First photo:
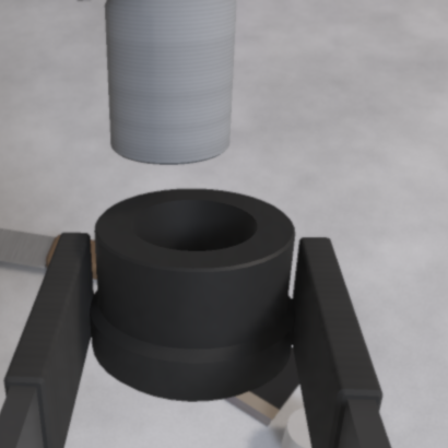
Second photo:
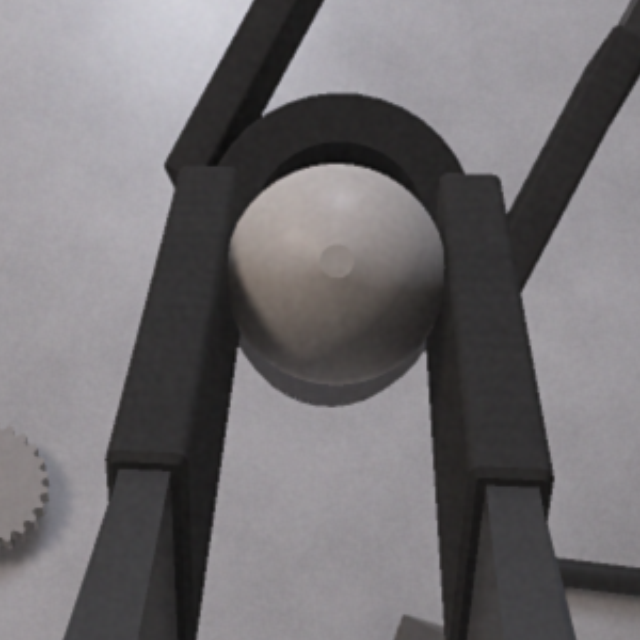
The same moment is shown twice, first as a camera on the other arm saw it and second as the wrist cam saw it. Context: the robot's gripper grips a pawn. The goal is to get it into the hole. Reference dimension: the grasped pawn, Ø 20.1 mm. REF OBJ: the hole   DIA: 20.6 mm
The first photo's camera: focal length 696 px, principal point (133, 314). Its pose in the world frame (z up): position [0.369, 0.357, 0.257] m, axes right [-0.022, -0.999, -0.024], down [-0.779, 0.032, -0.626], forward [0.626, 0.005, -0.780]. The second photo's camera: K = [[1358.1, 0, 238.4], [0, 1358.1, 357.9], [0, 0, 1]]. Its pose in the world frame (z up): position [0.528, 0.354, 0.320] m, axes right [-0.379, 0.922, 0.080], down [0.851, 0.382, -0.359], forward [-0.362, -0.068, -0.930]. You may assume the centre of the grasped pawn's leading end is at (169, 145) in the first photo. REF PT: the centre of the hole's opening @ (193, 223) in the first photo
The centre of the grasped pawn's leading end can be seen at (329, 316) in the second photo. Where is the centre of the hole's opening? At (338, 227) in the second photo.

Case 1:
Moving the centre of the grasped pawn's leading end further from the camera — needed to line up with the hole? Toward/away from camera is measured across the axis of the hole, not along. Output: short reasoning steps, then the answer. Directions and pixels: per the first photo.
Leading end at (169, 145), hole at (193, 223)
Gap along the axis ≈ 9.6 mm
Pushed straight in, it lands at (169, 198)
Its miss has a component of 24.4 px further from the camera
Scale that way ≈ 2.3 px/mm
Offset = 24.4 / 2.3 = 10.6 mm
So: no
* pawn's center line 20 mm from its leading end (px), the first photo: (170, 18)
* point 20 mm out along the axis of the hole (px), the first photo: (197, 99)
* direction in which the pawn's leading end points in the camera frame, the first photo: [0.03, 0.85, 0.53]
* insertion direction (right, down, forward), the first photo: [0.02, 0.85, 0.52]
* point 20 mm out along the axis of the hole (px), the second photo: (339, 199)
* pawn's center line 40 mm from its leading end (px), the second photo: (335, 274)
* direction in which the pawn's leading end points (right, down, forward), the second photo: [0.06, 0.06, 1.00]
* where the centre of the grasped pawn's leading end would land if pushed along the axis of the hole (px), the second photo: (329, 323)
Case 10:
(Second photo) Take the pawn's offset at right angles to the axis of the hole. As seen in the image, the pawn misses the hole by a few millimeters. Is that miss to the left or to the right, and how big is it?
To the left, 1.1 mm
